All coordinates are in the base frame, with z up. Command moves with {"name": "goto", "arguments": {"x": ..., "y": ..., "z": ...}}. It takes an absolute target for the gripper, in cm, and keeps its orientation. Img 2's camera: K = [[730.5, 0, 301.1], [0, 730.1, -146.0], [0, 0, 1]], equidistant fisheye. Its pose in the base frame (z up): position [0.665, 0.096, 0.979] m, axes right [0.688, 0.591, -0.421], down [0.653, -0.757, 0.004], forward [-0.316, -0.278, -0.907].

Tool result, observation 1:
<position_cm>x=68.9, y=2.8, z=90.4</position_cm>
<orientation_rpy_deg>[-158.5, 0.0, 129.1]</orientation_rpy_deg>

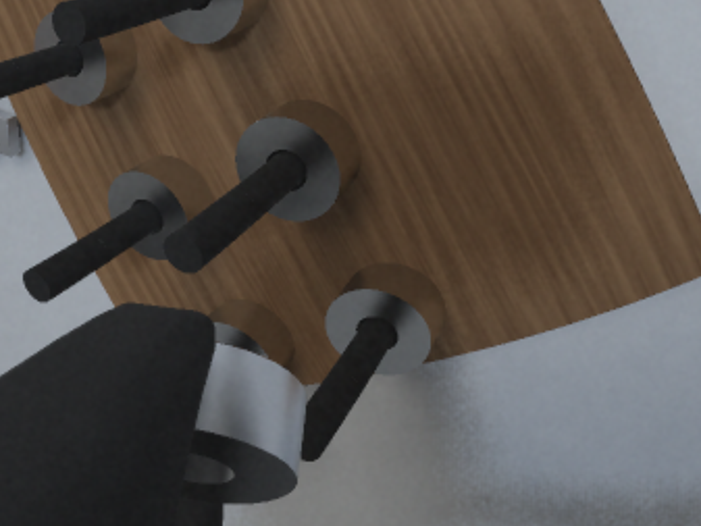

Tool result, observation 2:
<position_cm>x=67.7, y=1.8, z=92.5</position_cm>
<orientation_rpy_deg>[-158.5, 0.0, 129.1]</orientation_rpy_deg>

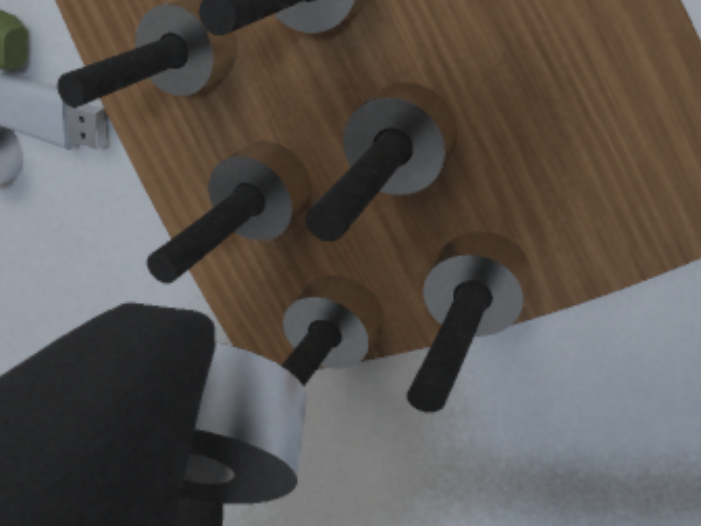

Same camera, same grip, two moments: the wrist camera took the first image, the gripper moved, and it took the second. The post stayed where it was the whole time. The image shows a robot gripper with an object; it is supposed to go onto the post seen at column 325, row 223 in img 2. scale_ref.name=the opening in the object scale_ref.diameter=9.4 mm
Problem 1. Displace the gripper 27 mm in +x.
{"name": "goto", "arguments": {"x": 70.4, "y": 1.8, "z": 92.5}}
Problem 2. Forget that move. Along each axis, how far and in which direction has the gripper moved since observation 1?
x=-1.2, y=-1.0, z=2.1
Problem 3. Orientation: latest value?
[-158.5, 0.0, 129.1]
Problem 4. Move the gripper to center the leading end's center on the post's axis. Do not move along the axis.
{"name": "goto", "arguments": {"x": 67.3, "y": 1.5, "z": 92.5}}
